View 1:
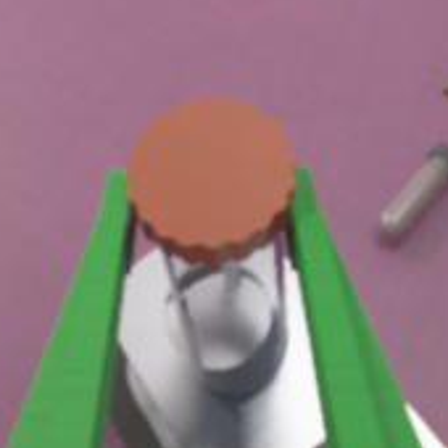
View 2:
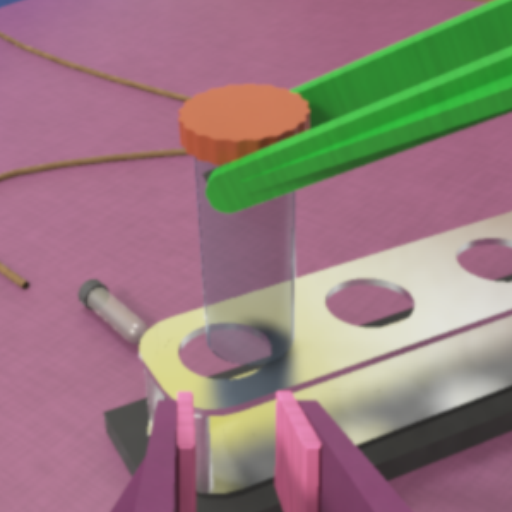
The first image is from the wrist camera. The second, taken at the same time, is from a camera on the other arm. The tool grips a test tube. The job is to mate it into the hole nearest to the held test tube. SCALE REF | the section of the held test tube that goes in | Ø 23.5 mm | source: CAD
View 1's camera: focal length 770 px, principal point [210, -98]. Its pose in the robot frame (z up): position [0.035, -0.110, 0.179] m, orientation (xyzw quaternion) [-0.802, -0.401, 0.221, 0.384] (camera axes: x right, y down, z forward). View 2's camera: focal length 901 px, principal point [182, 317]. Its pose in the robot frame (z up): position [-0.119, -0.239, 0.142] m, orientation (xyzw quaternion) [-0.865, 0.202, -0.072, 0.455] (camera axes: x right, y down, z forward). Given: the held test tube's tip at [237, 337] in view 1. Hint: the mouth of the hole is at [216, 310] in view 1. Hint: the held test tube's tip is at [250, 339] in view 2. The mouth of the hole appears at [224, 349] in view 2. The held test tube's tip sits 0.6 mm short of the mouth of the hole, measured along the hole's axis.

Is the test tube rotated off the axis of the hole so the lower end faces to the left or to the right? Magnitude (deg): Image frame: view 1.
3 degrees right
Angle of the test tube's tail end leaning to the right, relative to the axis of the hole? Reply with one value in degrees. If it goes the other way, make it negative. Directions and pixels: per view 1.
-3
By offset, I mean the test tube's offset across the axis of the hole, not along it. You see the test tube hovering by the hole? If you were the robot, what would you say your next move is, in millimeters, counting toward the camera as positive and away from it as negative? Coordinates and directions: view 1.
-6.5 mm
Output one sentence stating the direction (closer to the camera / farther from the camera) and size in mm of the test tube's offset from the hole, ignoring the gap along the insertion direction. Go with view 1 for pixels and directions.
The test tube is 6.5 mm closer to the camera.
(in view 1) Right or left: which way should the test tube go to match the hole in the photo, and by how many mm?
Left, 4.2 mm
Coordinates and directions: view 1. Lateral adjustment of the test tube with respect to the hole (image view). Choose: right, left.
Left
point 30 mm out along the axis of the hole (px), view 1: [210, 242]
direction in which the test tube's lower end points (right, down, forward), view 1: [0.09, 0.79, 0.61]
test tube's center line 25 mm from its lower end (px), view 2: [247, 262]
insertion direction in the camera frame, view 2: [0.06, 0.81, 0.58]
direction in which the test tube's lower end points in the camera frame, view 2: [0.07, 0.79, 0.61]
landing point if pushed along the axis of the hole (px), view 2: [250, 341]
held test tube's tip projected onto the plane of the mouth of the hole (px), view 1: [237, 338]
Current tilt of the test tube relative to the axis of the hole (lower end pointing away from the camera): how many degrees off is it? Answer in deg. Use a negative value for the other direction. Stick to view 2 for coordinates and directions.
3
